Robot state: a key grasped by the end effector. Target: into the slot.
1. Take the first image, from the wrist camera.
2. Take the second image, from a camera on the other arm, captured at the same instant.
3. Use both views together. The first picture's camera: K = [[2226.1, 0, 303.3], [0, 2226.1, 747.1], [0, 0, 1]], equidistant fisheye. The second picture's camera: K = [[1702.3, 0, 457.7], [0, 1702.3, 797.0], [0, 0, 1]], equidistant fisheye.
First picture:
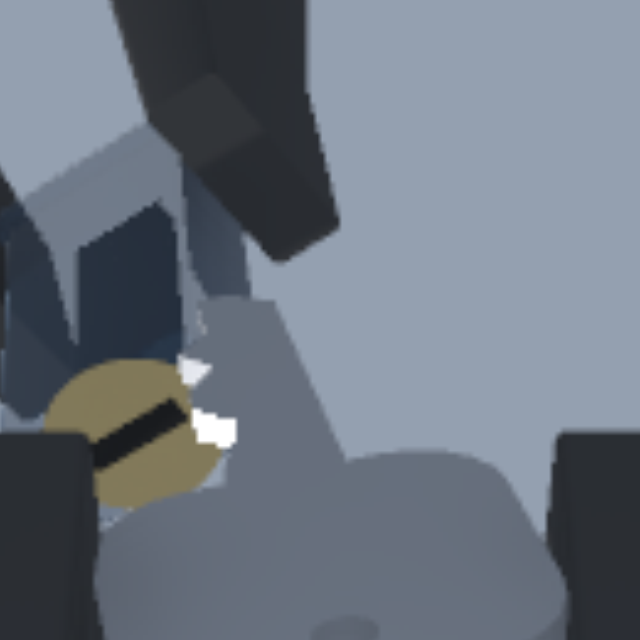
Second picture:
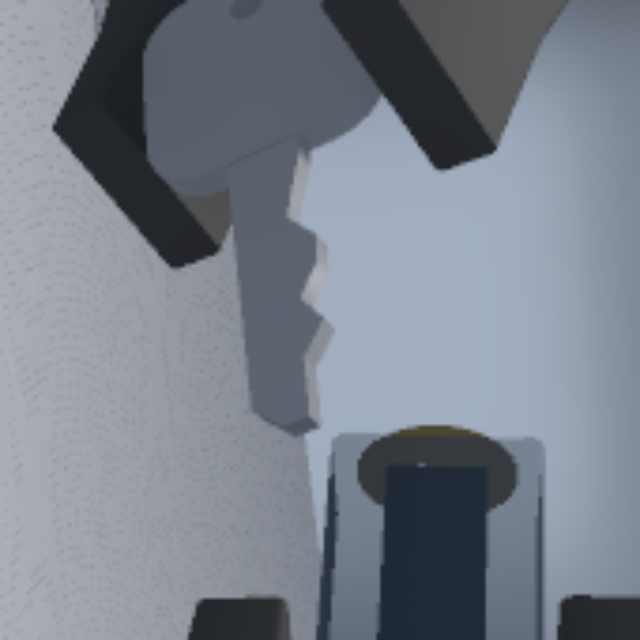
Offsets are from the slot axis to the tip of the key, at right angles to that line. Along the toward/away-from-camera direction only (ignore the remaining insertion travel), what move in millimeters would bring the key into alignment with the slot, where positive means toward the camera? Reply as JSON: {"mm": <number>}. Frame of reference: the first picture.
{"mm": -11.4}
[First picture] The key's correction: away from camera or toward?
Away from the camera.
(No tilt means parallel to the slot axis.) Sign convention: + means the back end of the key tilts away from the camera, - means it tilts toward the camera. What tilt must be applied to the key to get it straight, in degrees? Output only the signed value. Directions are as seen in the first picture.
+10
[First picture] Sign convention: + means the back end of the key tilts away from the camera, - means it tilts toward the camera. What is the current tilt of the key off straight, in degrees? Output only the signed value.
-10
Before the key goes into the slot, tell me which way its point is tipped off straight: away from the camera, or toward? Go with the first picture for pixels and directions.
Away
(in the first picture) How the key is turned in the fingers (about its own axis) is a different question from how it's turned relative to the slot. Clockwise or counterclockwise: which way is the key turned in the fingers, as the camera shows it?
counterclockwise
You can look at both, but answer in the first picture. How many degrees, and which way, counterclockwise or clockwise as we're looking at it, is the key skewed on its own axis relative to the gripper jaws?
7 degrees counterclockwise
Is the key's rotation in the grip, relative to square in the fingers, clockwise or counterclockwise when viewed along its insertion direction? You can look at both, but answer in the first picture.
Counterclockwise
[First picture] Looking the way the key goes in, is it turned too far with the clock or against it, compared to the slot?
With it
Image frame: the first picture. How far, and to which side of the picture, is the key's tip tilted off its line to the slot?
5° to the left
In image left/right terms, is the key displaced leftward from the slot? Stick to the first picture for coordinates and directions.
No
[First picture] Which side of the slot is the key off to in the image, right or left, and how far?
Right, 7.0 mm
